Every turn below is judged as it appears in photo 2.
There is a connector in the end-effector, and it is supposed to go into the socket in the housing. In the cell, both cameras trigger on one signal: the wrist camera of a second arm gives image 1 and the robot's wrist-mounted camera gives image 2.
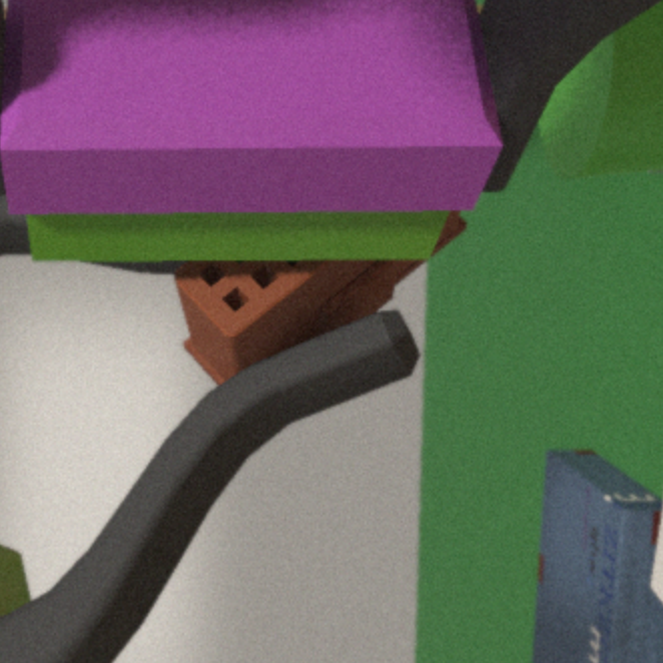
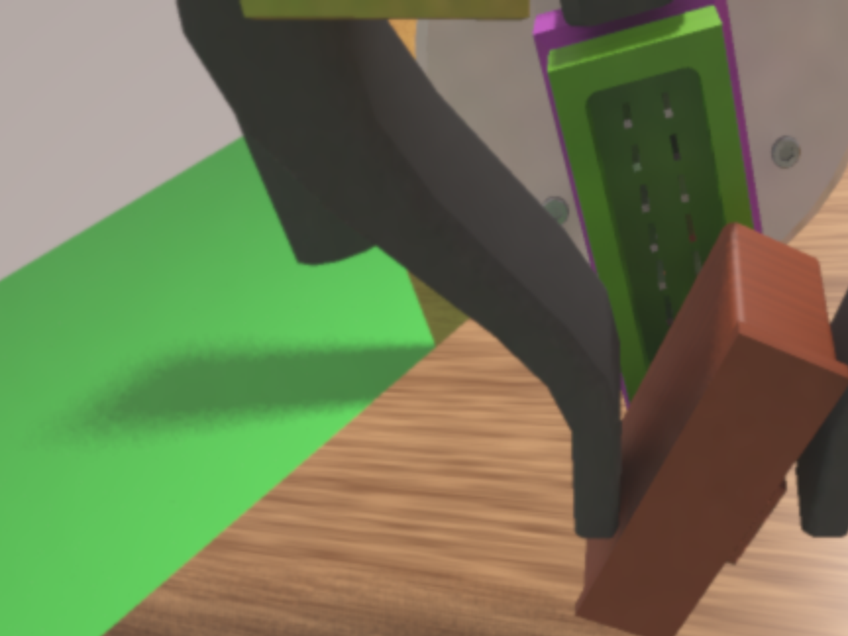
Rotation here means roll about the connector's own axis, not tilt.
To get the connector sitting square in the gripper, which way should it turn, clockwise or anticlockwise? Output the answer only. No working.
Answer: Anticlockwise
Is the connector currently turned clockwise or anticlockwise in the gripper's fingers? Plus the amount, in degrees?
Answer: 23.0 deg clockwise
